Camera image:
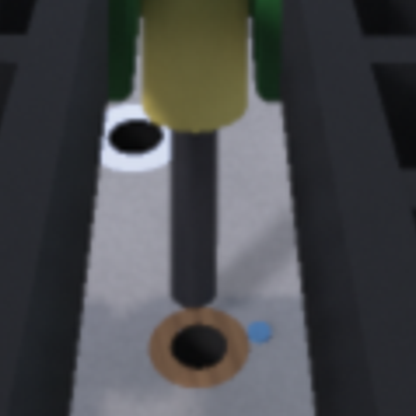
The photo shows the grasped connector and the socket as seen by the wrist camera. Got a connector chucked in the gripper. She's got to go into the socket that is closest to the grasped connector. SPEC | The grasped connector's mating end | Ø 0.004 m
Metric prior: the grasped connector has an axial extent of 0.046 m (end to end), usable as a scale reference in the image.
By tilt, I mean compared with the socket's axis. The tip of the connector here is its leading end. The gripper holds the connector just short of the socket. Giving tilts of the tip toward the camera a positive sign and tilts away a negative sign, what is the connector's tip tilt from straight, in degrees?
+8°

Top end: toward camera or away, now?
away

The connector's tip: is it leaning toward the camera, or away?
toward

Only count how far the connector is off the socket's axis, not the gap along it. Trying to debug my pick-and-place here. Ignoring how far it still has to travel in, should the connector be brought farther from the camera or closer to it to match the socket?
Closer

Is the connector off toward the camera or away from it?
away
